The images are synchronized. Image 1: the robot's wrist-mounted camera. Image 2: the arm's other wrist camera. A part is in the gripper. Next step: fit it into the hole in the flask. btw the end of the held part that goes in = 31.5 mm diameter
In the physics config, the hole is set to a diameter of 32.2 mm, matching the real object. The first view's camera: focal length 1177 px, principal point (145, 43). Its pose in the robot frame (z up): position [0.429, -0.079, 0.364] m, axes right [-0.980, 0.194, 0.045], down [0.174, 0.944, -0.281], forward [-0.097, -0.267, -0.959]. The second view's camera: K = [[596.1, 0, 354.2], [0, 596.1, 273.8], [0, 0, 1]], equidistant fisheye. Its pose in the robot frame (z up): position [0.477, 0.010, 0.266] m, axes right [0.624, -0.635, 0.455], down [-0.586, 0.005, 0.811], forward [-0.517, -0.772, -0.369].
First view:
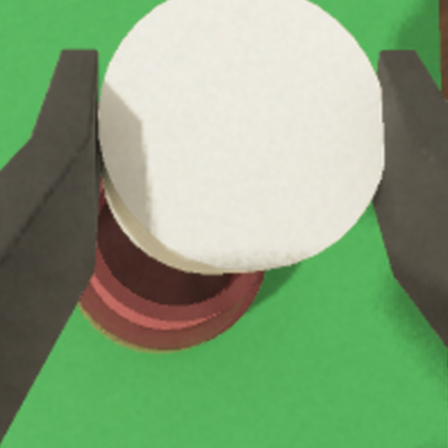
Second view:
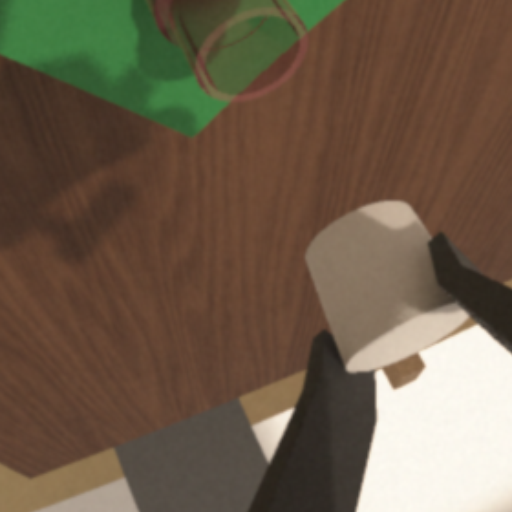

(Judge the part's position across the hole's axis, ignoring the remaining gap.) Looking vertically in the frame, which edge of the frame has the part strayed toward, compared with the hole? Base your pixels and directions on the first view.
The bottom edge
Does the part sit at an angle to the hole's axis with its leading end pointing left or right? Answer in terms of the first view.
left
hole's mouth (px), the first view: (176, 222)
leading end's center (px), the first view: (207, 166)
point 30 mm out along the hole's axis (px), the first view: (188, 199)
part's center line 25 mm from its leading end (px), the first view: (238, 128)
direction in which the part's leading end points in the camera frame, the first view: [-0.10, 0.28, 0.96]
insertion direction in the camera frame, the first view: [-0.05, 0.28, 0.96]
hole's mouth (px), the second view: (253, 56)
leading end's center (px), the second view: (359, 236)
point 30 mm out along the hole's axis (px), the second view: (290, 120)
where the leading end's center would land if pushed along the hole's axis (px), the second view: (250, 52)
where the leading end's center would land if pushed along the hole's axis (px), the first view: (171, 233)
